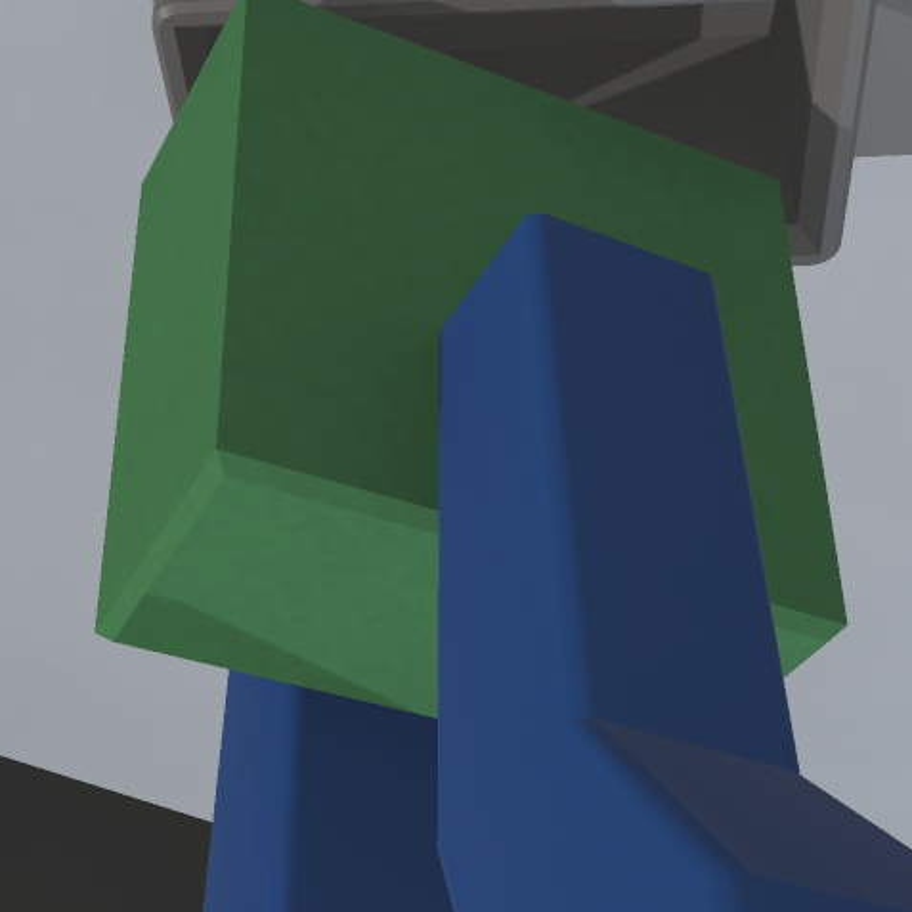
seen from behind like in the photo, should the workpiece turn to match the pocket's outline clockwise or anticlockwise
anticlockwise

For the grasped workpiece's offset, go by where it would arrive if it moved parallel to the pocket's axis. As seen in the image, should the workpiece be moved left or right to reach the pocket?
Right
